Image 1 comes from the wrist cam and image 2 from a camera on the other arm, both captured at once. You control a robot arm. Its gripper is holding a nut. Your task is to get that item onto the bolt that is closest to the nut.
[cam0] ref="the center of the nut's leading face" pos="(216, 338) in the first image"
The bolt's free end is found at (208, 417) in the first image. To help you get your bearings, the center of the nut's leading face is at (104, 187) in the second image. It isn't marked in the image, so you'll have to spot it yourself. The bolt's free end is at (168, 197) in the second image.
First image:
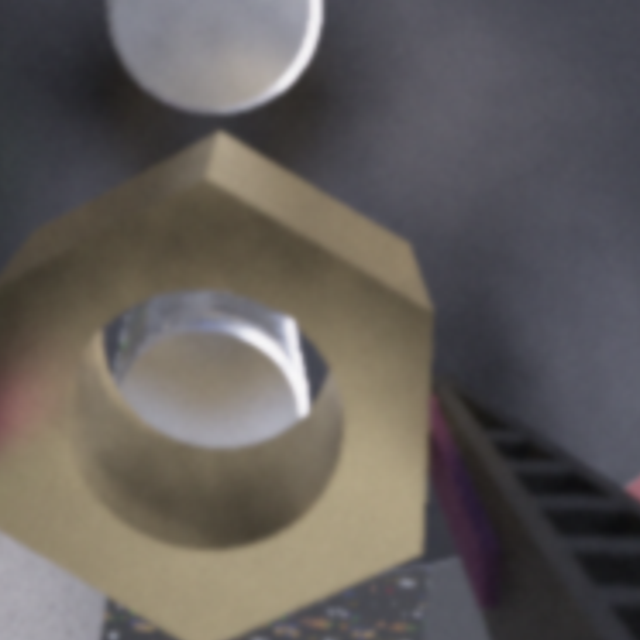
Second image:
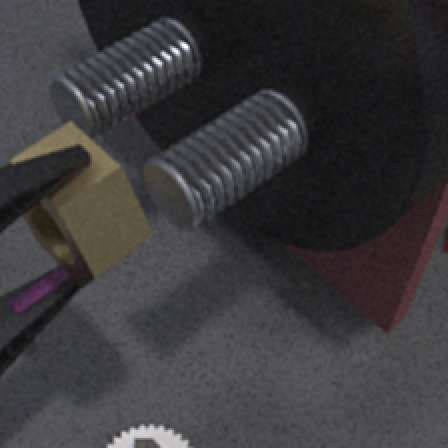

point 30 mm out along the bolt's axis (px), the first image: (206, 561)
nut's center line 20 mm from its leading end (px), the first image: (203, 421)
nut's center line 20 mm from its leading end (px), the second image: (48, 226)
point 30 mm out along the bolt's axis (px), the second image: (82, 255)
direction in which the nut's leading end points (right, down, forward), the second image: [0.76, -0.57, 0.31]
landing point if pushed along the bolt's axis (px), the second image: (136, 167)
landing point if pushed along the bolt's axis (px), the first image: (216, 301)

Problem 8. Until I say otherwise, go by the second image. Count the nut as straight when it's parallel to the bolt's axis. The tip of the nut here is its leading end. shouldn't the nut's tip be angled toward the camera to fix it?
no

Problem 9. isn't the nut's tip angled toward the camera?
yes

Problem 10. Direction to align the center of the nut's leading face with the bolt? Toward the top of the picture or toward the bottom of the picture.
down

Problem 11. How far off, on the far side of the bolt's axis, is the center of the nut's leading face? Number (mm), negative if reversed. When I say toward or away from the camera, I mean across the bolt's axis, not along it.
+7

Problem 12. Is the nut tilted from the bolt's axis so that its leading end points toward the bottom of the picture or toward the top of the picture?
up

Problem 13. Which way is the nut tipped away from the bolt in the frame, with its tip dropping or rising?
rising

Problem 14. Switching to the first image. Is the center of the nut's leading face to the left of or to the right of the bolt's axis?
right
